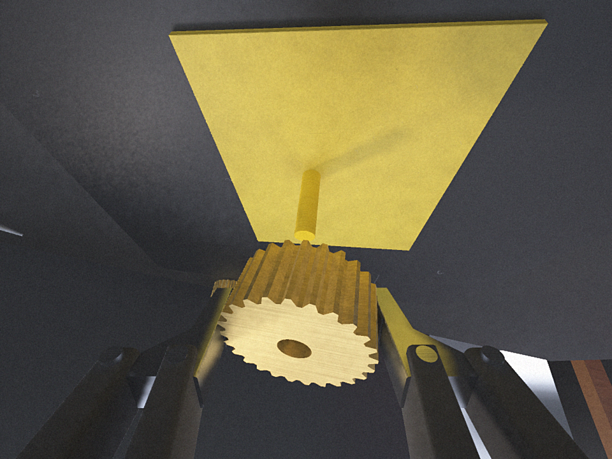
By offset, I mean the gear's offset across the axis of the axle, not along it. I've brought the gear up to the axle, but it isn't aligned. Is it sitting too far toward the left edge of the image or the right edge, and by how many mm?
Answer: The right edge, 3 mm
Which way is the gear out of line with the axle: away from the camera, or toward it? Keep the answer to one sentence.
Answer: It is out of line toward the camera.
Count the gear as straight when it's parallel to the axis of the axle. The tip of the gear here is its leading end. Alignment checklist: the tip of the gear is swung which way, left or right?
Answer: right
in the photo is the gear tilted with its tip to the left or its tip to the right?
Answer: right
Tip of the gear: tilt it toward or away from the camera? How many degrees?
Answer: Toward, 19°
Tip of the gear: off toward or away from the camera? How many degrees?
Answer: Away, 19°
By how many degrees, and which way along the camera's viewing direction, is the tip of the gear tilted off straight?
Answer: 19° away from the camera
